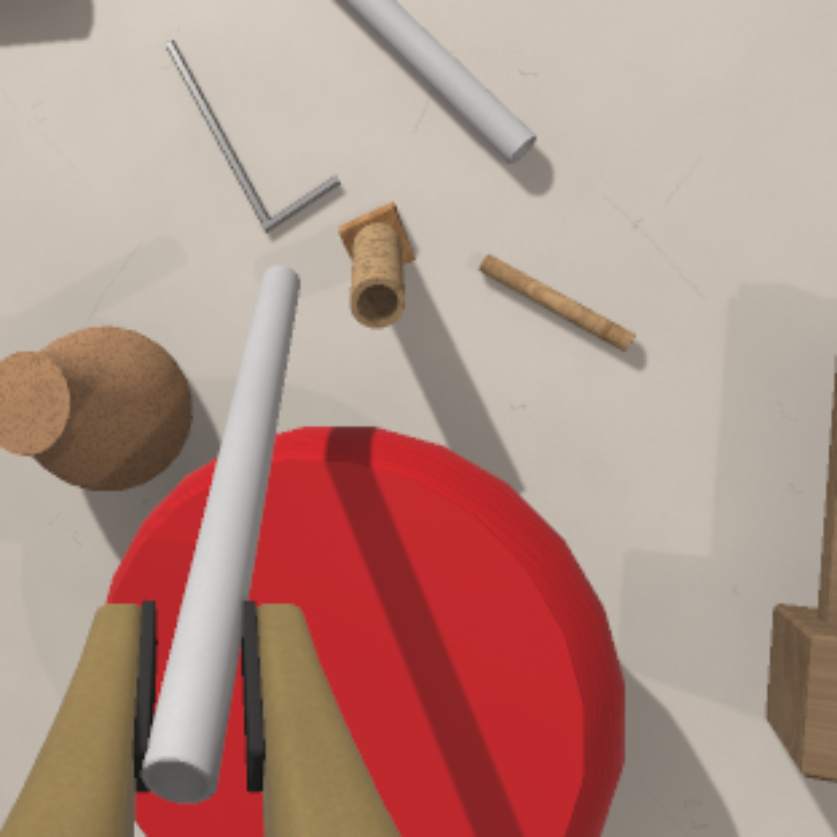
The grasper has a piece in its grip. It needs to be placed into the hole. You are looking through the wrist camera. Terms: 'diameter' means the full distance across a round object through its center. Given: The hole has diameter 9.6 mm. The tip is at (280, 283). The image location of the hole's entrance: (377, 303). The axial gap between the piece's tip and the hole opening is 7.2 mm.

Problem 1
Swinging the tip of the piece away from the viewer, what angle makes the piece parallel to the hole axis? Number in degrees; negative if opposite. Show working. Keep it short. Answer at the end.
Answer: Tip at (280, 283)
50 mm back along its center line: (256, 403)
If it were straight, that would be at (256, 381)
The difference has a component of 22.8 px away from the viewer
At about 4.78 px/mm, that's 22.8 / 4.78 = 4.8 mm
Its tail end leans asin(4.8 / 50) = 6° that way, so its tip points toward the viewer
Answer: +6
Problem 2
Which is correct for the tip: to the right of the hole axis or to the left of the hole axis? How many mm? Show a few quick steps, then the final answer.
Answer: Tip at (280, 283), hole at (377, 303)
Gap along the axis ≈ 7.2 mm
Pushed straight in, it lands at (283, 272)
Its miss has a component of 96.8 px to the left
Scale that way ≈ 4.25 px/mm
Offset = 96.8 / 4.25 = 22.8 mm
Answer: left, 22.8 mm
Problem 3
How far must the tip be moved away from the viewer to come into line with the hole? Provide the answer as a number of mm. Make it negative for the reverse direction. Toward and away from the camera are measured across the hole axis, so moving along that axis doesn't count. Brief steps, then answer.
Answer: Tip at (280, 283), hole at (377, 303)
Gap along the axis ≈ 7.2 mm
Pushed straight in, it lands at (283, 272)
Its miss has a component of 22.1 px toward the viewer
Scale that way ≈ 4.0 px/mm
Offset = 22.1 / 4.0 = 5.5 mm
Answer: +5.5
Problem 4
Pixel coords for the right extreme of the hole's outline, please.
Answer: (397, 305)
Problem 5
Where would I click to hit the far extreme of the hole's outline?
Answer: (374, 321)
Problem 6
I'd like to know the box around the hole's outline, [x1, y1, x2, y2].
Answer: [357, 284, 398, 322]
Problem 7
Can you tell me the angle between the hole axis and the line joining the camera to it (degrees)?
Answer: 22 deg
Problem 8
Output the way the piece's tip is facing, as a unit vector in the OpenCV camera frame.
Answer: [0.16, -0.58, 0.80]
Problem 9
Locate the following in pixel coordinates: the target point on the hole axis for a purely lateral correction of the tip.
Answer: (377, 315)
